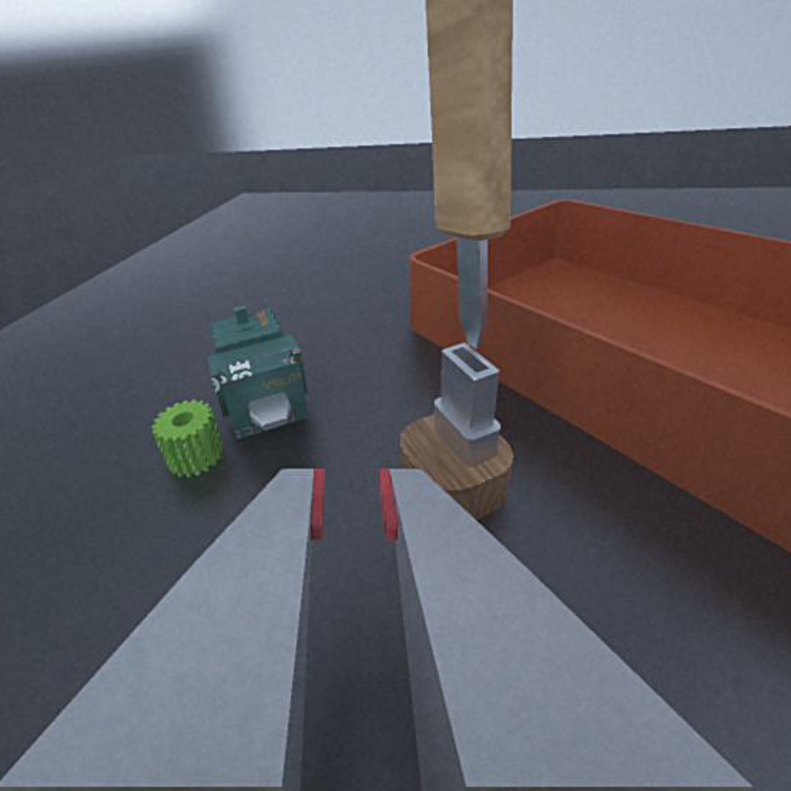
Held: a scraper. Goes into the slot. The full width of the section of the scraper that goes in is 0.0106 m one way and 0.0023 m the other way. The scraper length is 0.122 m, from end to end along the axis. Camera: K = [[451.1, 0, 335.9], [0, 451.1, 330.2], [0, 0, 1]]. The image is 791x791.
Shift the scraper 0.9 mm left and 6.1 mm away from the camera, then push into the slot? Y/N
No. That move goes the wrong way. Tilt the scraper's tail end 4° right and 8° towards the camera, pivoting on its leading end. Move the scraper 0.9 mm left and 6.1 mm towards the camera. Then push it straight in.
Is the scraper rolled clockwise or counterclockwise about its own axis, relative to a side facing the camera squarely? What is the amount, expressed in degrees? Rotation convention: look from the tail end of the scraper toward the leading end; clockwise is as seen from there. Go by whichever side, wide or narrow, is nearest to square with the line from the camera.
Counterclockwise, 35°
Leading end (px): (473, 345)
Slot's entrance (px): (469, 359)
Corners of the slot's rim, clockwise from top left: (450, 350), (463, 346), (489, 368), (476, 373)
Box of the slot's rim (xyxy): [450, 346, 489, 373]
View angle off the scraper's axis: 65°
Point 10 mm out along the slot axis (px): (471, 330)
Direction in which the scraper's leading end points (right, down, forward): [0.13, 0.92, 0.37]
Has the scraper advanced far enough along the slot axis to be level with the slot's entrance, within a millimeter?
Yes
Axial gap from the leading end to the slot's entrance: 1.0 mm
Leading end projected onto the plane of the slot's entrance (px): (473, 348)
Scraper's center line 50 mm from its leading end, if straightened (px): (484, 178)
